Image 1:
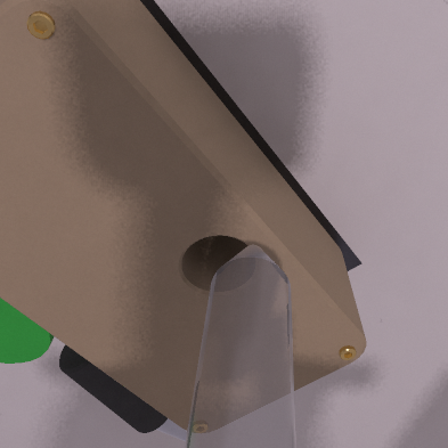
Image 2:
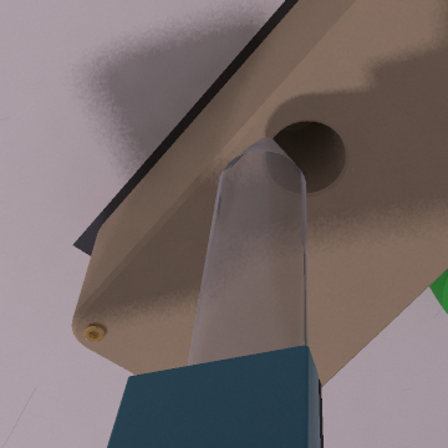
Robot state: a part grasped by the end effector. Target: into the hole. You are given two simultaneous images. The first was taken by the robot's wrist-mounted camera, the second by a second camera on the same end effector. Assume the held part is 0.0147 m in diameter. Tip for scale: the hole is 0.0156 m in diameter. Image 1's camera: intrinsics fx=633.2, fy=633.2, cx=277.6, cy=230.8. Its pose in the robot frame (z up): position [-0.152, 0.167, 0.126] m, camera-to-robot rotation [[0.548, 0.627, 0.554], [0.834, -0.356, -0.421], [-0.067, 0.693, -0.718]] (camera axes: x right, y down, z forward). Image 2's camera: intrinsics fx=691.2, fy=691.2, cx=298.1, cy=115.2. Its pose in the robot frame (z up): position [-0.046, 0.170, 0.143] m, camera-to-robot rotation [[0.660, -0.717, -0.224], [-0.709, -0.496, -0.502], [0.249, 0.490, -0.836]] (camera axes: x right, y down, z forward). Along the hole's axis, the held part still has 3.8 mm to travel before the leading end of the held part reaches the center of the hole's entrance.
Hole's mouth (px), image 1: (219, 266)
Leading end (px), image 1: (253, 252)
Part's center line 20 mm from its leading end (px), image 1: (249, 314)
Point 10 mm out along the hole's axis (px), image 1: (220, 299)
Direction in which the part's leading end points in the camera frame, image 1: [0.00, -0.50, 0.87]
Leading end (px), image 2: (265, 145)
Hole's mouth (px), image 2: (306, 159)
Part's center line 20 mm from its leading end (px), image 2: (260, 213)
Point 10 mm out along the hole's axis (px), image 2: (313, 184)
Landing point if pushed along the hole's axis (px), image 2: (264, 136)
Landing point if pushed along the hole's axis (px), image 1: (252, 240)

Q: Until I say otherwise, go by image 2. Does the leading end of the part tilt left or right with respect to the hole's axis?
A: Right

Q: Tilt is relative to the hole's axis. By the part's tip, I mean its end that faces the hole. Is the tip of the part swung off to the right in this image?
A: Yes.

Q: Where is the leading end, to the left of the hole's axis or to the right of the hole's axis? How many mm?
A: 6.9 mm left

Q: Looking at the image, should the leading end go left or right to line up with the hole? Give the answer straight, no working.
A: Right

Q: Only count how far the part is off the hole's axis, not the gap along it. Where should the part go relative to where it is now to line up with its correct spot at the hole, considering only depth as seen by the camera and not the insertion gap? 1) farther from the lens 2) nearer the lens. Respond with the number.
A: 1

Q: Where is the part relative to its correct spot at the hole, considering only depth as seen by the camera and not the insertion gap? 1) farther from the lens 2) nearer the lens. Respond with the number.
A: 2

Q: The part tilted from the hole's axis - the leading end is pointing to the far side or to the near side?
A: Near side

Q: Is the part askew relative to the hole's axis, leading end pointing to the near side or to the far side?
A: Near side

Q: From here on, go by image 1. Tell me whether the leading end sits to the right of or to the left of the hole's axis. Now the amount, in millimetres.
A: 7.1 mm right

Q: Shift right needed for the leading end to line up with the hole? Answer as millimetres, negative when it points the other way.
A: -7.1

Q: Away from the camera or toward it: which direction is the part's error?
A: Toward the camera.
